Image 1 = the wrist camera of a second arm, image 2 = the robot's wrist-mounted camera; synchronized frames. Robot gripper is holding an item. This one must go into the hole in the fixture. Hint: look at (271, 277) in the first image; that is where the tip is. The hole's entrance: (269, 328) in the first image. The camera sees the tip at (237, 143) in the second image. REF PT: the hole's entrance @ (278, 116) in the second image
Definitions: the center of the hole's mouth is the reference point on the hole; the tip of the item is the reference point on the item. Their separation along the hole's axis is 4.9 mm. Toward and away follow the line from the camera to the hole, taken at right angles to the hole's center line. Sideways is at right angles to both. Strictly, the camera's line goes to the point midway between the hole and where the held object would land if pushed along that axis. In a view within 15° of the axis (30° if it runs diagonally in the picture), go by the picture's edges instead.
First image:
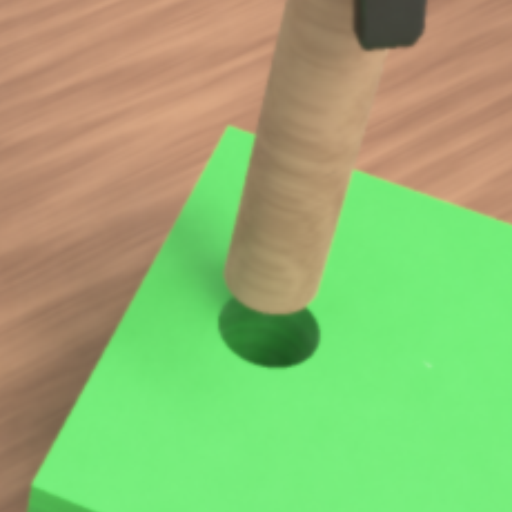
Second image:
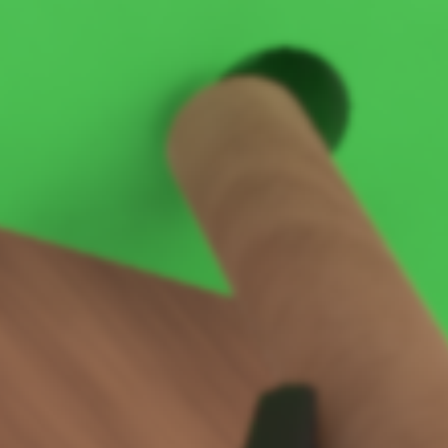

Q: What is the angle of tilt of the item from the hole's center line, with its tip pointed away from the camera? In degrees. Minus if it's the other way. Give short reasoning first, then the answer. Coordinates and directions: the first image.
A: Tip at (271, 277)
30 mm back along its center line: (313, 117)
If it were straight, that would be at (316, 115)
The difference has a component of 2.9 px nearer to the camera
At about 5.43 px/mm, that's 2.9 / 5.43 = 0.5 mm
Its rear end leans asin(0.5 / 30) = 1° that way, so its tip points further from the camera
=> 1
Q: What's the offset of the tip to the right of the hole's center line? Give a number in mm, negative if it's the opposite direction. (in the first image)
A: -1.6
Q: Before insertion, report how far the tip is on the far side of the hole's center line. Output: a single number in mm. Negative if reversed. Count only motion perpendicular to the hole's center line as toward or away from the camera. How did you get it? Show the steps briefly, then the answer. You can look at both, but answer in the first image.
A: The first image: tip at (271, 277), hole at (269, 328)
The second image: tip at (237, 143), hole at (278, 116)
Let g be the gap along the axis, d the offset away from the first image's camera, and s the offset to the right in the first image
s ≈ -1.6 mm
In the first image it looks 6.7 mm out along the axis: 0.67 g + 0.74 d = 6.7
In the second image it looks 0.2 mm out along the axis: 0.46 g - 0.64 d - 0.62 s = 0.2
Solving: g = 4.8 mm, d = 4.7 mm
=> 4.7
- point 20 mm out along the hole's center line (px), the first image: (298, 227)
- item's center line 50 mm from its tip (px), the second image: (399, 428)
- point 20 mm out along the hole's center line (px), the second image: (333, 208)
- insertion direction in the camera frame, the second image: [-0.31, -0.42, 0.85]
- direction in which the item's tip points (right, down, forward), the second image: [-0.32, -0.43, 0.84]
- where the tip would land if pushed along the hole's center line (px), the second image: (225, 121)
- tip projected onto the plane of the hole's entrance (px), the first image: (264, 301)
